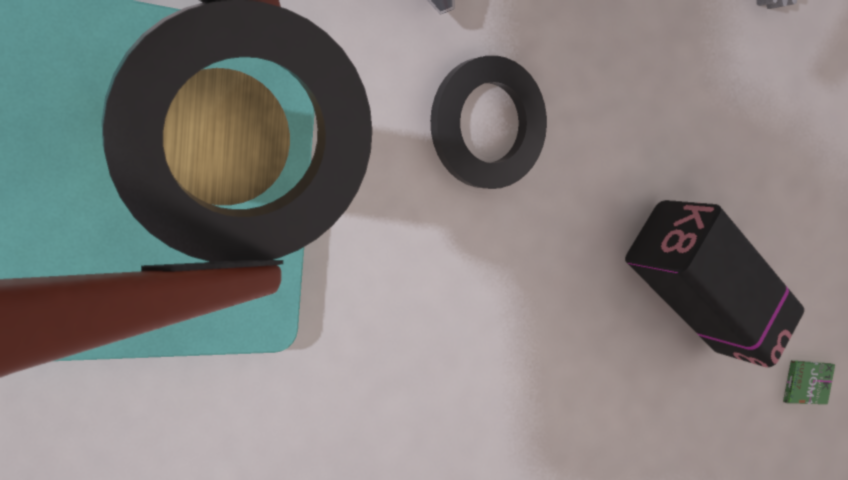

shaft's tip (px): (224, 137)
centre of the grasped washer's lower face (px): (242, 134)
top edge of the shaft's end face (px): (221, 67)
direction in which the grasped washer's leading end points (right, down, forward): [-0.43, -0.32, 0.85]
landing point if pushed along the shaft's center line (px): (224, 135)
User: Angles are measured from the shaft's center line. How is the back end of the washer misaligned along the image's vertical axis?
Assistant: Tilted down
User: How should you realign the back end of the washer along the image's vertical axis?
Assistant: Tilt it up
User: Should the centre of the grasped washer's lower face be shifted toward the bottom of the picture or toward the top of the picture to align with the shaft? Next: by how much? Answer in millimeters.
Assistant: 0 mm
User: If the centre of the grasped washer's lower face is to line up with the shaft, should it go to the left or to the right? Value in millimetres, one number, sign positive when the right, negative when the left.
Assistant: 0
